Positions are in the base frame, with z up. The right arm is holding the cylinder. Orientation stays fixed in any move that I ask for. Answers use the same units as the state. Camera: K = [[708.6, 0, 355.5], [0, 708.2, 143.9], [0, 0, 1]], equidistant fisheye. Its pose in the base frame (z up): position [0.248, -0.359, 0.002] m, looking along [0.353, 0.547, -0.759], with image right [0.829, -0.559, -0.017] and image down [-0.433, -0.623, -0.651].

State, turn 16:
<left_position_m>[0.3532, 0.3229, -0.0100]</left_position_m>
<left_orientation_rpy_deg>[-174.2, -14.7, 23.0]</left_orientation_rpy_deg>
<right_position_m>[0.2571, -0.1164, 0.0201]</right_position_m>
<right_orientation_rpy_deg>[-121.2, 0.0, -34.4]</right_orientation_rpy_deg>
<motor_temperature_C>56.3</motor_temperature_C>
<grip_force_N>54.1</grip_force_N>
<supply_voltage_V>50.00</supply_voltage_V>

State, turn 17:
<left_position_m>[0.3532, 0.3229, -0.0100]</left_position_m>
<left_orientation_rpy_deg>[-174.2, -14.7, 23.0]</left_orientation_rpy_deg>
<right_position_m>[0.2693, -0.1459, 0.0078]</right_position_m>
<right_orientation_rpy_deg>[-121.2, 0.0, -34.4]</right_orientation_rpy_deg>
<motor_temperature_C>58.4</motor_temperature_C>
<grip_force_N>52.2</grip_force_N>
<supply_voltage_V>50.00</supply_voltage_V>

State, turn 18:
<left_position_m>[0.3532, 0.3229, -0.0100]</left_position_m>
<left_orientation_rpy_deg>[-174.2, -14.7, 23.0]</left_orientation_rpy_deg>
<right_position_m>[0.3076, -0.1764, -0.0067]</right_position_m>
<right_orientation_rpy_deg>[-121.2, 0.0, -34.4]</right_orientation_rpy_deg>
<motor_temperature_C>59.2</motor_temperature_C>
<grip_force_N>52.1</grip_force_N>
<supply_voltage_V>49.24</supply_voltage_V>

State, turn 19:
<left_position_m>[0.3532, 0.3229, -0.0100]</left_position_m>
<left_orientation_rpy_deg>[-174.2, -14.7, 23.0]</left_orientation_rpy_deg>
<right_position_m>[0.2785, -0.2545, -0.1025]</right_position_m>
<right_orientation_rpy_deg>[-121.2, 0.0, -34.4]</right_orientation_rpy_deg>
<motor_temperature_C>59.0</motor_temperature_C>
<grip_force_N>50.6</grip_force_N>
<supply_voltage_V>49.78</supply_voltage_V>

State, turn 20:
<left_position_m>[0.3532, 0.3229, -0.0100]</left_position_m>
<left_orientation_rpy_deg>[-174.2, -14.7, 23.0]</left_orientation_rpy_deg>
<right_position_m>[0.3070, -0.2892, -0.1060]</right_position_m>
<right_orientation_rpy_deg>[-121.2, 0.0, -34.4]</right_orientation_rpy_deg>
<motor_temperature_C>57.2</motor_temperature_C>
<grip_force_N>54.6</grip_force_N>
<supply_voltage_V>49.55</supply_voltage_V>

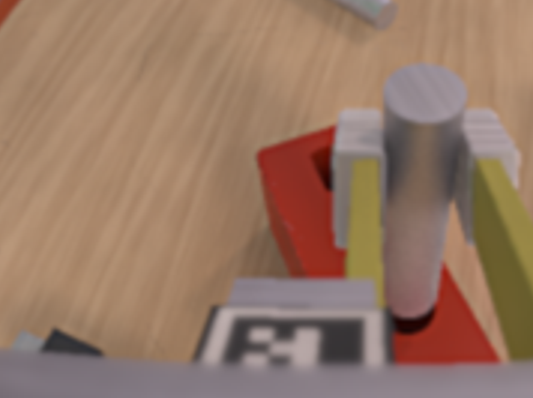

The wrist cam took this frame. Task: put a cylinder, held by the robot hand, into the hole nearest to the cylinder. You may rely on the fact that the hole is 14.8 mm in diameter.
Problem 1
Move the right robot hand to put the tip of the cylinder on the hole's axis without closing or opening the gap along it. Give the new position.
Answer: [0.3069, -0.2893, -0.1060]
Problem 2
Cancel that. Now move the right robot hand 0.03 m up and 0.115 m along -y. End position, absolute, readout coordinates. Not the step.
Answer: [0.3070, -0.4042, -0.0760]
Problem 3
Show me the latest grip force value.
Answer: 54.6 N
